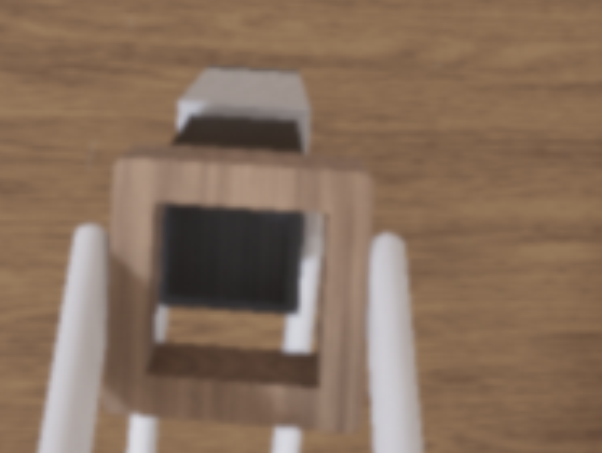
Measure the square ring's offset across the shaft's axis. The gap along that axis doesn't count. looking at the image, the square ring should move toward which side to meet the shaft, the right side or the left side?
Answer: the left side
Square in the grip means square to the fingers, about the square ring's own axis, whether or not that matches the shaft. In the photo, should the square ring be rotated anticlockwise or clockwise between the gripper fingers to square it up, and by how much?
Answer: It should be rotated 2° anticlockwise between the fingers.
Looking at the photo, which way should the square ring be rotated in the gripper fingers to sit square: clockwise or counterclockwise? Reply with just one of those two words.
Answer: counterclockwise
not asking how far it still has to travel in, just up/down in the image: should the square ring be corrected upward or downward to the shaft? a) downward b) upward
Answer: b
